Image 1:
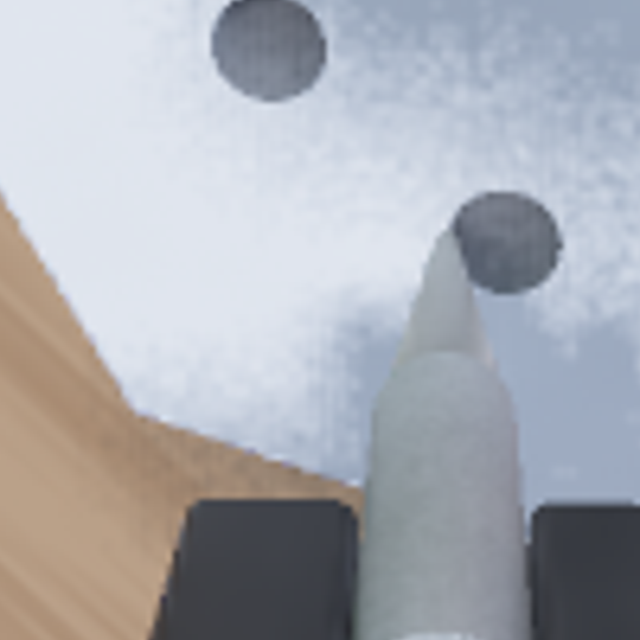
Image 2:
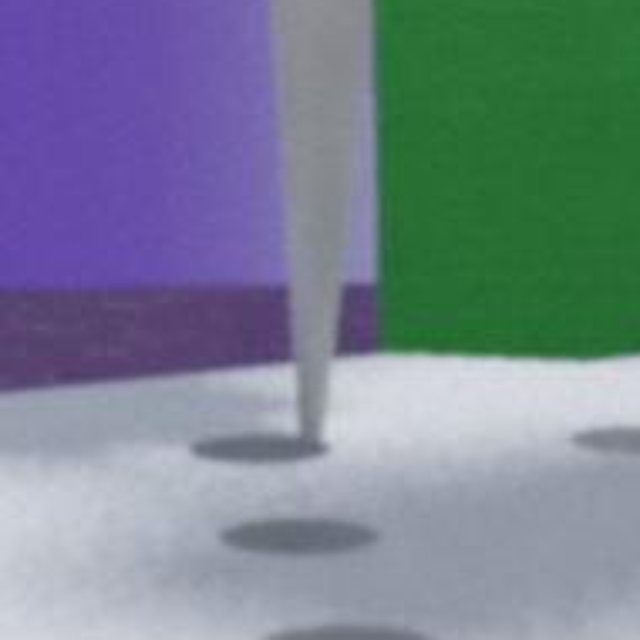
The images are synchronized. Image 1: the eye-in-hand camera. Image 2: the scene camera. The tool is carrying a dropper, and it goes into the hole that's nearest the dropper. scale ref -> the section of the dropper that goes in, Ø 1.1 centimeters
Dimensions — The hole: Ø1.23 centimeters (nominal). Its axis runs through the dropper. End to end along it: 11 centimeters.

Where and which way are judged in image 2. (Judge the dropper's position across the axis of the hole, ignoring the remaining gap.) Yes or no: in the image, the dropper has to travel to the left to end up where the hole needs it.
Yes
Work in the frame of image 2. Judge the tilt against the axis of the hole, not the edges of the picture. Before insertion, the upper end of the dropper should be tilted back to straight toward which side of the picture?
Left
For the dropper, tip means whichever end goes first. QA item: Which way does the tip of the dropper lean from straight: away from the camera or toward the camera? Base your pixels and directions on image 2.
The tip leans 11.0° away from the camera.
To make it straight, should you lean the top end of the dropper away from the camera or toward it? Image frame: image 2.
away
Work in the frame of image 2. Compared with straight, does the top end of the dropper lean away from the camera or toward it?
toward
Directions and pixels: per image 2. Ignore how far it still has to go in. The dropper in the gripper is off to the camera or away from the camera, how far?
Away from the camera, 4.3 mm.
